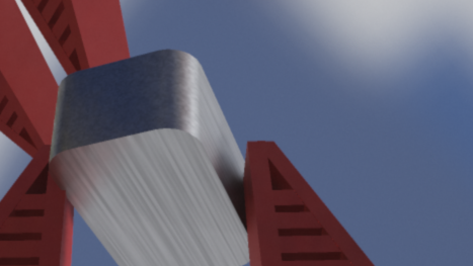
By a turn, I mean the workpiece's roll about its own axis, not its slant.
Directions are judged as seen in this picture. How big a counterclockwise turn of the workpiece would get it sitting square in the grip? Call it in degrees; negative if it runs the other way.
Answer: -19.8
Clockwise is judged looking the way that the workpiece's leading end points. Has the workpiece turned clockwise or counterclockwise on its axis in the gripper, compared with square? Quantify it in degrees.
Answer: Counterclockwise, 19.8 degrees
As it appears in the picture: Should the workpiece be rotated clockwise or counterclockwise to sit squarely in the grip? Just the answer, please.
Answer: Clockwise
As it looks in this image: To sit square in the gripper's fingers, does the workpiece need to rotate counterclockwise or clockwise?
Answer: Clockwise
